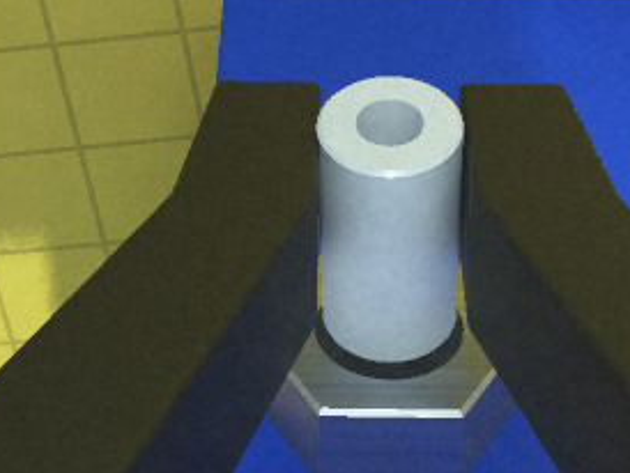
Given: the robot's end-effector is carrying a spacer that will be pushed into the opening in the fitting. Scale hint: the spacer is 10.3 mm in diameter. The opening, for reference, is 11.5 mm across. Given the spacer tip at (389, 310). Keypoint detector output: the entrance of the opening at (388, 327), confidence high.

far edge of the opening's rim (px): (390, 278)
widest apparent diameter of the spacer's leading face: 133 px
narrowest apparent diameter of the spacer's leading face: 100 px
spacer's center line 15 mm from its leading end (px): (389, 172)
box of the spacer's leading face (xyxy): [323, 261, 456, 361]
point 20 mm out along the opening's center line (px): (396, 120)
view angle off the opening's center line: 47°
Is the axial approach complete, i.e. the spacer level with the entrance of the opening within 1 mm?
yes
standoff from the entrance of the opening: 0.7 mm
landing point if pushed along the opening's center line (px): (389, 317)
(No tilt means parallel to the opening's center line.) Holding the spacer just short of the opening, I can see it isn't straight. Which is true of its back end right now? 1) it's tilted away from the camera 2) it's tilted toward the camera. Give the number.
2
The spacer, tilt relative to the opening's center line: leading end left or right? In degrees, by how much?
right, 1°
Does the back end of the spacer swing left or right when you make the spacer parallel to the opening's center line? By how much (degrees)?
right, 1°
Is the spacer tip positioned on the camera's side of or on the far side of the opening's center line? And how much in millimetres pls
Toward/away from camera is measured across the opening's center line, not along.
far side, 1.1 mm
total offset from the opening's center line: 1.1 mm
